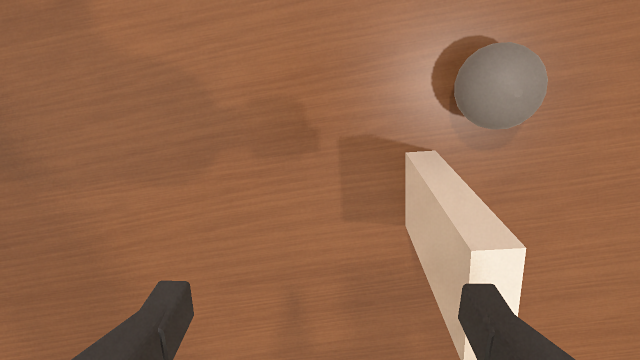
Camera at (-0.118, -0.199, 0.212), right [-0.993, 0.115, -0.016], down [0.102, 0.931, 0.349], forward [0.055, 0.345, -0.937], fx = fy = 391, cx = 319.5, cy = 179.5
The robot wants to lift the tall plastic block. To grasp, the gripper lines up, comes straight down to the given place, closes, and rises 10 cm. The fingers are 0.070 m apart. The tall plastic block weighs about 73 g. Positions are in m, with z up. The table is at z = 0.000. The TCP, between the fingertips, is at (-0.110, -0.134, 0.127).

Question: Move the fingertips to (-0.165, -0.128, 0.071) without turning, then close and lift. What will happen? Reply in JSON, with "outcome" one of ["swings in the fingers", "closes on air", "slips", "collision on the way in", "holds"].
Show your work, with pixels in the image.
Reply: Open fingertips: (377, 209) and (556, 210)
Their height above the table: 0.071 m
Way in: clear.
The fingers overlap it by 0.035 m from their tips.
Width at the pads: 0.016 m
Once gripped, the pads press on it head-on.
Weight: about 73 g
Center of mass: (446, 233), 0.021 m horizontally from the middle of where it's gripped
The pads can hold that.
Answer: {"outcome": "holds"}
